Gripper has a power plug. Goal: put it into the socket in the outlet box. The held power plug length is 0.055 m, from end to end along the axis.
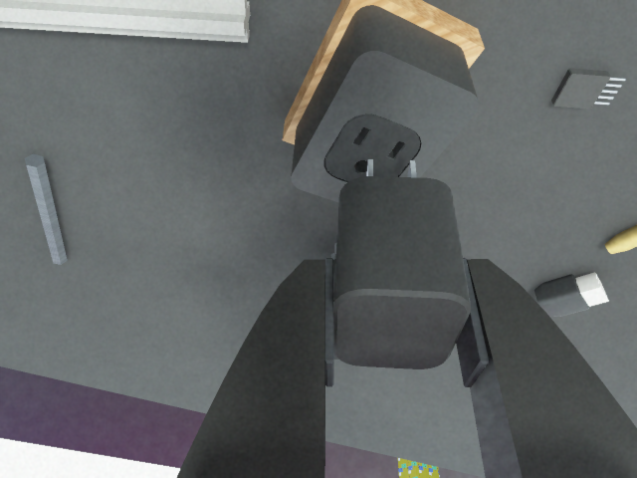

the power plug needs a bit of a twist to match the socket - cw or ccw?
cw
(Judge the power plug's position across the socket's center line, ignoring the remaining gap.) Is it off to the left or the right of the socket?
right
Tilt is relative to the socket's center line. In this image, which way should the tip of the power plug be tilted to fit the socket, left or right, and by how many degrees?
Left, 2 degrees
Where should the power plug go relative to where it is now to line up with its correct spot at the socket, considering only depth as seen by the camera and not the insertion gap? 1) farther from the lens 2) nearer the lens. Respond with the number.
2
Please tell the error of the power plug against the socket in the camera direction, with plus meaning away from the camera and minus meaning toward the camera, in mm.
+3.0 mm
